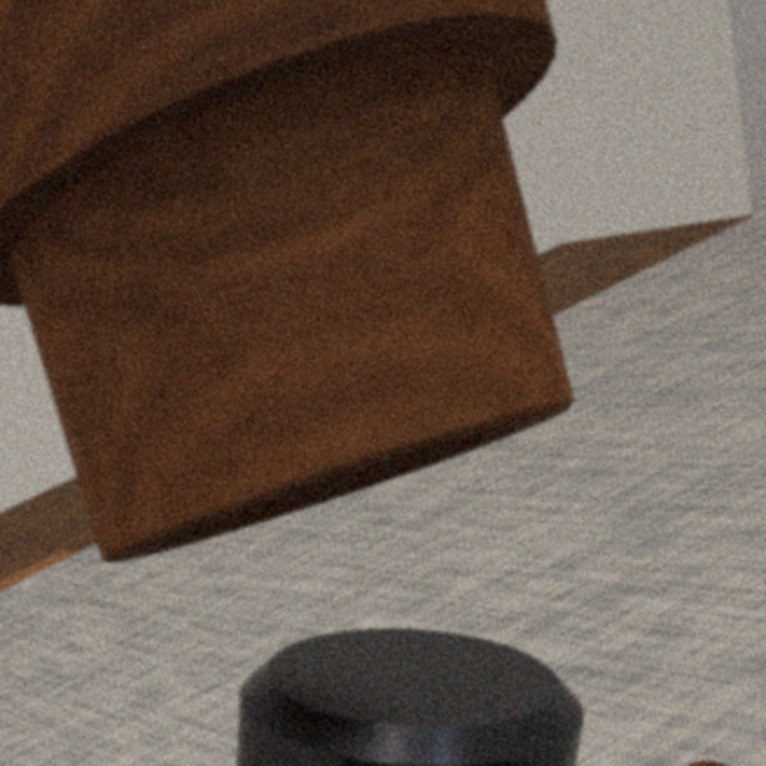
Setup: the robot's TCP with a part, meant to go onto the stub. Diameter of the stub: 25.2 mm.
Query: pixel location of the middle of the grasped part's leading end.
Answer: (329, 490)

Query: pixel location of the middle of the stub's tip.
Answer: (410, 673)

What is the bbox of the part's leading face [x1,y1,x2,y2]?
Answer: [104, 404, 574, 564]

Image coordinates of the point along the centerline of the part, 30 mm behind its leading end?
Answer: (209, 61)

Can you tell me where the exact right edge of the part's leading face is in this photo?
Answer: (573, 408)

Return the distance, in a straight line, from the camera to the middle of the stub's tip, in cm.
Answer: 10.7 cm

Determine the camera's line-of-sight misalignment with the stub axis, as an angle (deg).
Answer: 70 degrees

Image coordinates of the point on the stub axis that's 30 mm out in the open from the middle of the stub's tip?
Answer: (455, 233)

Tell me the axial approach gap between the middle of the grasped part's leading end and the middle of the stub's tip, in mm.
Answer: 13.3 mm

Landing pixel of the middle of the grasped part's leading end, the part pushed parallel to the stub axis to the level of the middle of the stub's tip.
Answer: (317, 666)

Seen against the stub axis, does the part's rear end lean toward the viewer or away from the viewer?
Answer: Away

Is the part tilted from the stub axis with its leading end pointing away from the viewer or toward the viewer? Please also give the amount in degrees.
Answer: Toward, 15 degrees

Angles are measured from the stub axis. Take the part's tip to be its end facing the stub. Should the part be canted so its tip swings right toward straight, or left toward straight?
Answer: Left
